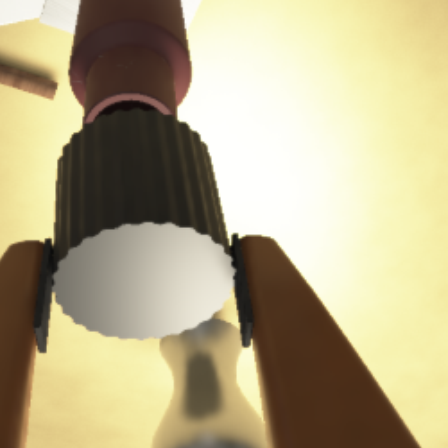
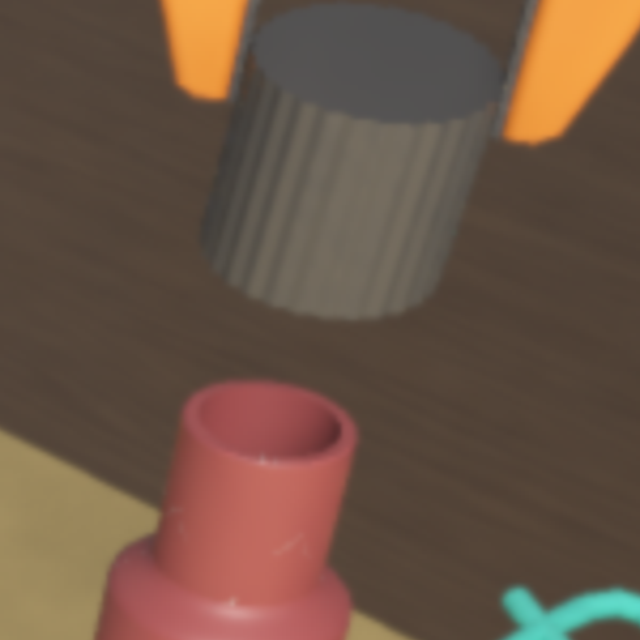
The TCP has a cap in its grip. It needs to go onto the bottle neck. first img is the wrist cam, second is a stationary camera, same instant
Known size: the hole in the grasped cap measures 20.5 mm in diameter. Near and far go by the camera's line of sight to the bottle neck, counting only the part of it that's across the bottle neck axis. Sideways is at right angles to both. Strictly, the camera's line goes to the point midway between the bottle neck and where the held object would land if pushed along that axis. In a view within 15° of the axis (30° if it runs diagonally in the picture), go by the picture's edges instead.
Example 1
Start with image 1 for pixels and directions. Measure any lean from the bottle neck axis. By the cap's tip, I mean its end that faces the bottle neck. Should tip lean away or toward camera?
away
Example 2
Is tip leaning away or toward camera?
toward
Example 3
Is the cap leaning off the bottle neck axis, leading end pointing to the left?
yes
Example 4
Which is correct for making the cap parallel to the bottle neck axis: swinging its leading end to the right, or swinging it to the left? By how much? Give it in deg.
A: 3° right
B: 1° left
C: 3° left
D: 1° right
A
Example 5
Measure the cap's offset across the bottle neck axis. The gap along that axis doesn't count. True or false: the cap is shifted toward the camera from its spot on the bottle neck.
True
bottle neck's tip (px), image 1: [130, 134]
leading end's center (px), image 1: [134, 172]
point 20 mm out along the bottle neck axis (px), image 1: [130, 199]
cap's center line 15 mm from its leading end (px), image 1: [140, 237]
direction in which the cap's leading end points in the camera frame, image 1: [-0.07, -0.66, 0.75]
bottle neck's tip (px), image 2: [269, 421]
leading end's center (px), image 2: [318, 254]
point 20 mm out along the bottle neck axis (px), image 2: [306, 268]
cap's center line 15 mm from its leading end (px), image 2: [353, 139]
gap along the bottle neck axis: 19.3 mm
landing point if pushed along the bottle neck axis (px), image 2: [282, 400]
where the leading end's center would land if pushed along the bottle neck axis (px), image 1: [134, 111]
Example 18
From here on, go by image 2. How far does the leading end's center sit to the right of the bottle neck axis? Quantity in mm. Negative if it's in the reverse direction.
0.9
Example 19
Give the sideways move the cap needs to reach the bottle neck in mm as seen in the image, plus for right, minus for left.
-0.9 mm
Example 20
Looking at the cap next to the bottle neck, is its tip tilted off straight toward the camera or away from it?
Its tip is tilted off away from the camera.
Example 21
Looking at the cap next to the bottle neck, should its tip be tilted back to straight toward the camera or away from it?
Its tip should be tilted back toward the camera.
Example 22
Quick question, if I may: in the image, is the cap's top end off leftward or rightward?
It is off 3° rightward.
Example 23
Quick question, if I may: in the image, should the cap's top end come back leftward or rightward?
It should come back 3° leftward.
